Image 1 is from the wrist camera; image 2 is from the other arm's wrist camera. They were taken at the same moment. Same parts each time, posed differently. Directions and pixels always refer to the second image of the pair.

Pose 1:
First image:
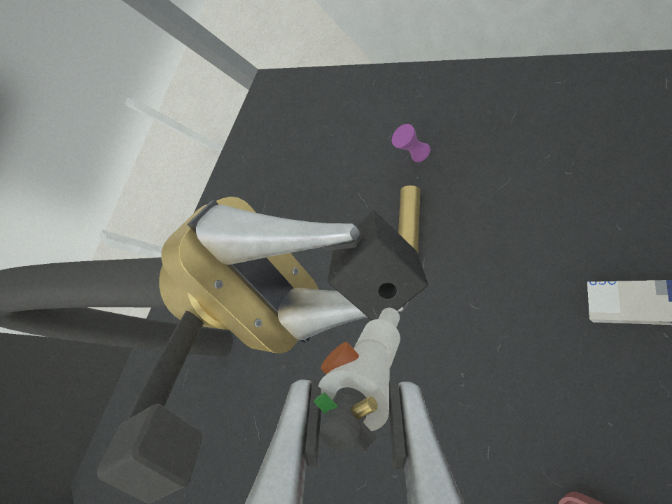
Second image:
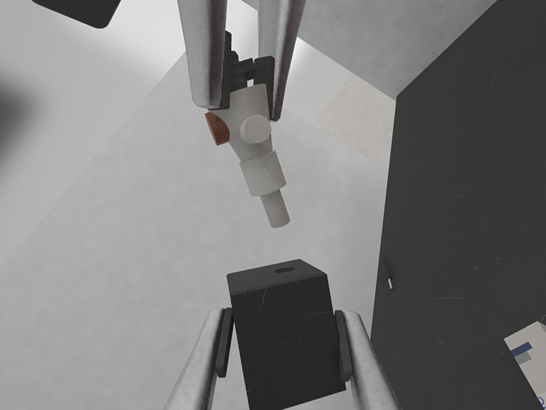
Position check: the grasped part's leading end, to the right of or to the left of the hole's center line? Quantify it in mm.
right, 1.1 mm

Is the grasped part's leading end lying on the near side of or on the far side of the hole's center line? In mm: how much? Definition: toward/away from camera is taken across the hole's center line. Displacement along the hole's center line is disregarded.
near side, 0.7 mm
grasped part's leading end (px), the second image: (280, 223)
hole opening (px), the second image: (285, 269)
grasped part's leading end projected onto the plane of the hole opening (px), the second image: (288, 269)

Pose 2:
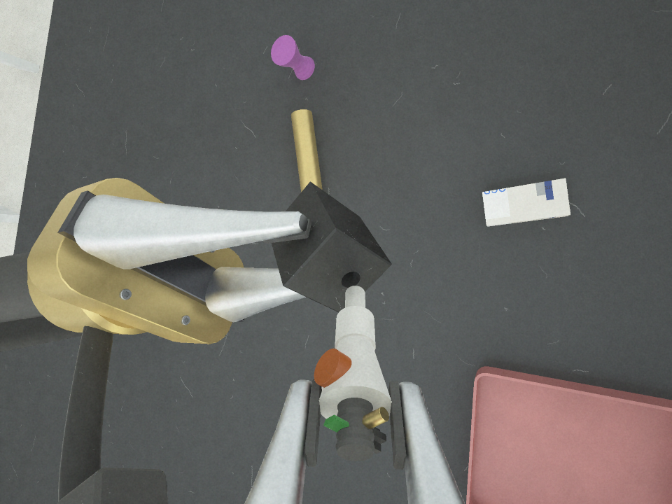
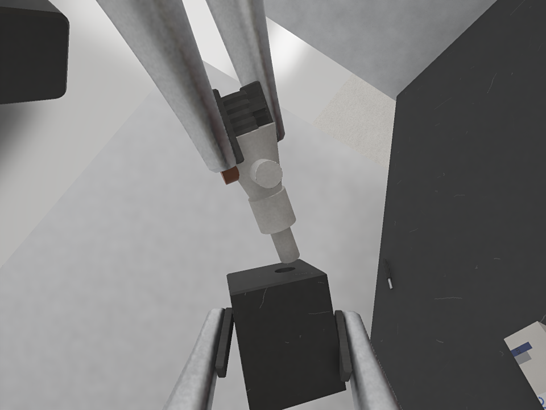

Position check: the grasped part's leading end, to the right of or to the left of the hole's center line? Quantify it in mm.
right, 2.4 mm

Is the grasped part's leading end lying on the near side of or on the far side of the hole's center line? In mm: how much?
near side, 1.3 mm
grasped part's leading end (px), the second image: (290, 257)
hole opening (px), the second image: (285, 269)
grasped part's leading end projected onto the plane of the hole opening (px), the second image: (292, 269)

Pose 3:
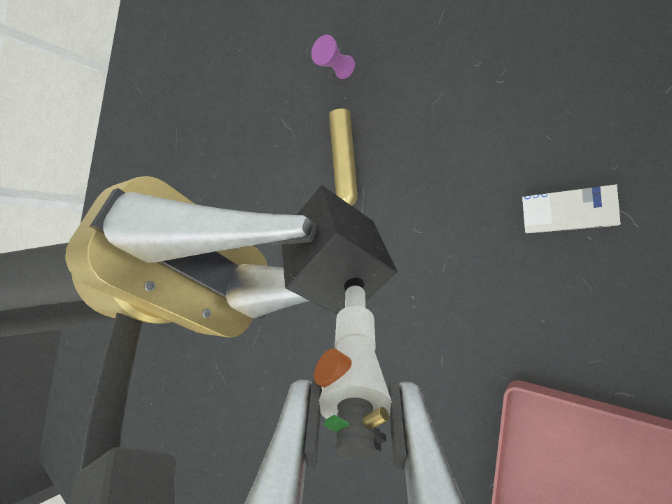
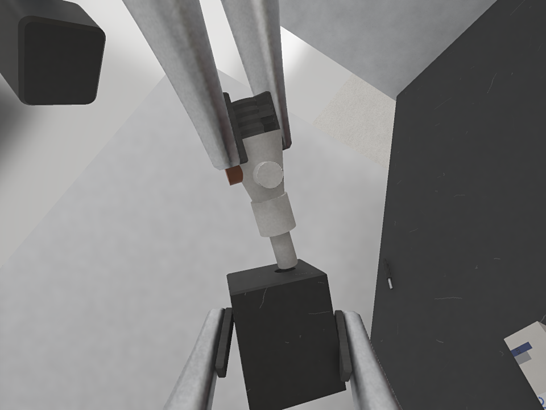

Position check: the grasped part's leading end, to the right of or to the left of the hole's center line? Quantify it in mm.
right, 1.3 mm

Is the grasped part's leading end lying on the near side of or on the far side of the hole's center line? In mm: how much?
near side, 1.0 mm
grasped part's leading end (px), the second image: (288, 264)
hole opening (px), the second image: (285, 269)
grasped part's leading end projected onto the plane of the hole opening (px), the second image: (289, 269)

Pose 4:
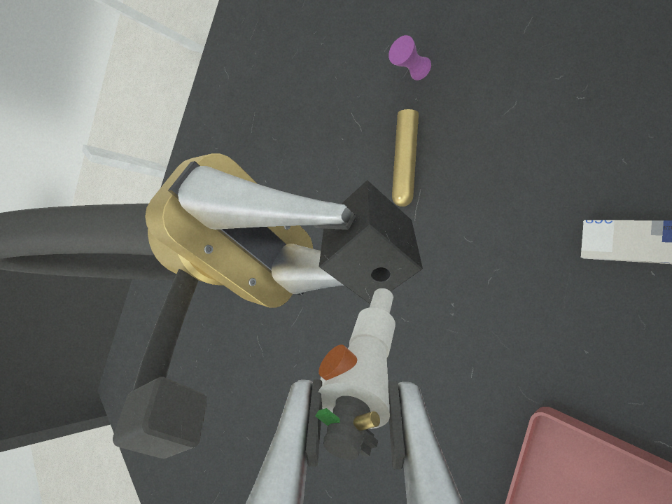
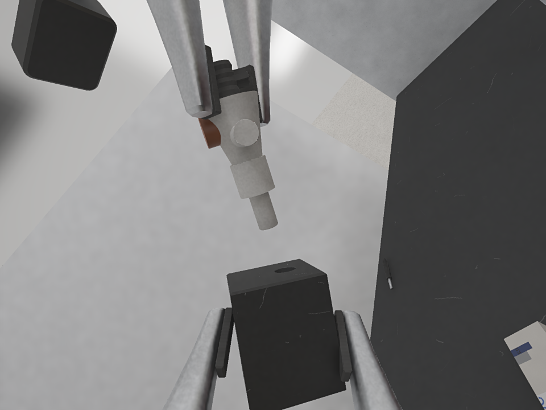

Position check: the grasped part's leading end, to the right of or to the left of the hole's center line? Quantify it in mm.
left, 2.9 mm

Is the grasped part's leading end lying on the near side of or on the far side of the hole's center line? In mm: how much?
far side, 2.0 mm
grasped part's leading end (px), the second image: (268, 226)
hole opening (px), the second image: (285, 269)
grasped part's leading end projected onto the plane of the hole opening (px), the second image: (276, 269)

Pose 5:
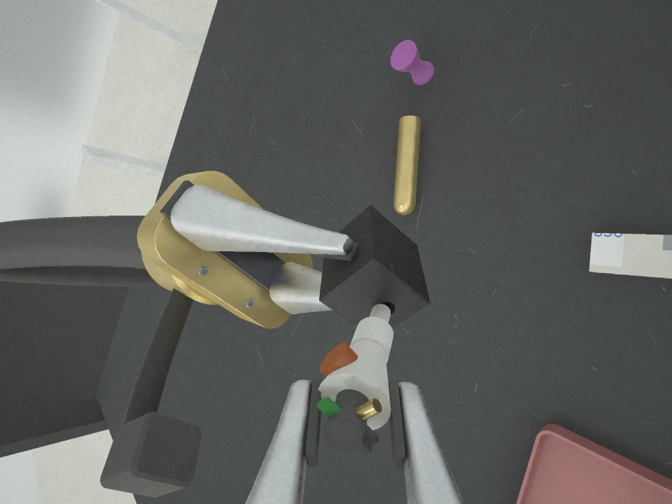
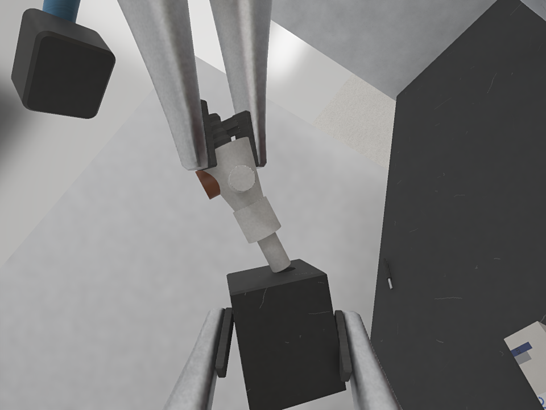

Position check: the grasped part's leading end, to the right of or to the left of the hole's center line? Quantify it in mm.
left, 0.9 mm

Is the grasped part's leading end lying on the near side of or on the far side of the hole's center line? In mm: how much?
near side, 1.2 mm
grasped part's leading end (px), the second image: (281, 267)
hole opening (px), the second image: (285, 269)
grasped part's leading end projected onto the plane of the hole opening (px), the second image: (282, 270)

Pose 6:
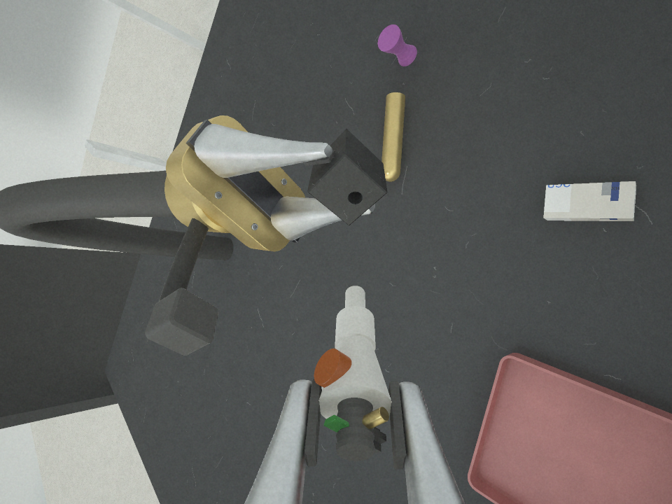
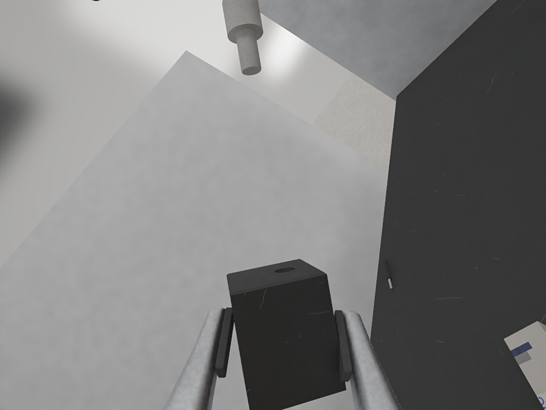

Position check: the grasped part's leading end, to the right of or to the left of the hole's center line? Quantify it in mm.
0.0 mm

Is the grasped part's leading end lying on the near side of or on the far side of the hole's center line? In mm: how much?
0.0 mm
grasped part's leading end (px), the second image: (251, 71)
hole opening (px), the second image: (285, 269)
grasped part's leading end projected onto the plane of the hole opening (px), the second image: (285, 269)
